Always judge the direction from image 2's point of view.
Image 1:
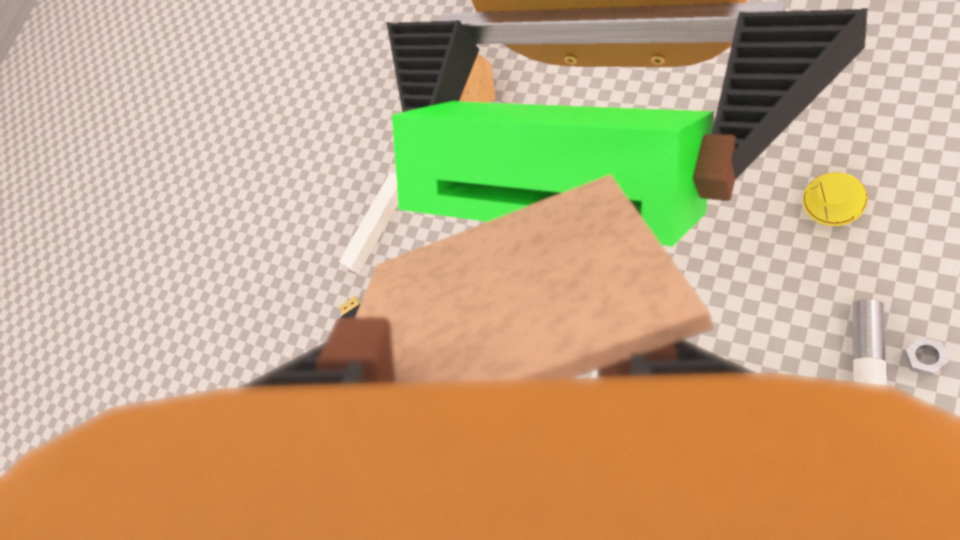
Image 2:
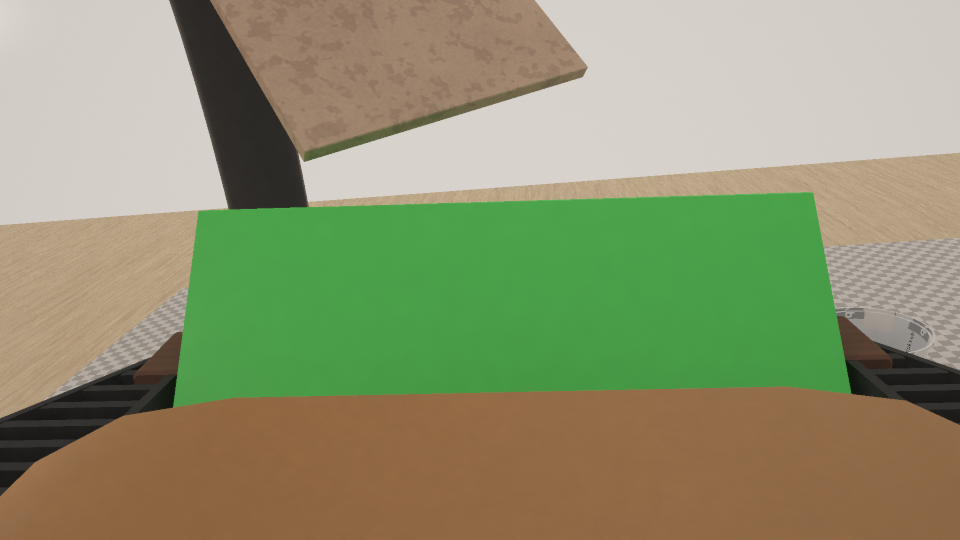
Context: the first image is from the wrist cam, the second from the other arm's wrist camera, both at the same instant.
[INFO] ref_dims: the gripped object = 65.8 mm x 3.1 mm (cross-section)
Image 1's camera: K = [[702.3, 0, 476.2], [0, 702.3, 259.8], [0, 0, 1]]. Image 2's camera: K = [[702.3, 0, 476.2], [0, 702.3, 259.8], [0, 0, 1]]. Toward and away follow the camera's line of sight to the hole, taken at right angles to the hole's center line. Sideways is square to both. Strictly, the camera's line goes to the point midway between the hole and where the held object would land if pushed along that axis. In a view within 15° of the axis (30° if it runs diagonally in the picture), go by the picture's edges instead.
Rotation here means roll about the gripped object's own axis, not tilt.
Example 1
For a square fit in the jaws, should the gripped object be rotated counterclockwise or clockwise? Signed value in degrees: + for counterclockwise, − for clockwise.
20

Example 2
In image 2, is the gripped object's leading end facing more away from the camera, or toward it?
toward

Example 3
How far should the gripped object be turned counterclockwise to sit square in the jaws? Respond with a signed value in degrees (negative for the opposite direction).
20

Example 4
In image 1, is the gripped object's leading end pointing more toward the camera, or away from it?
away
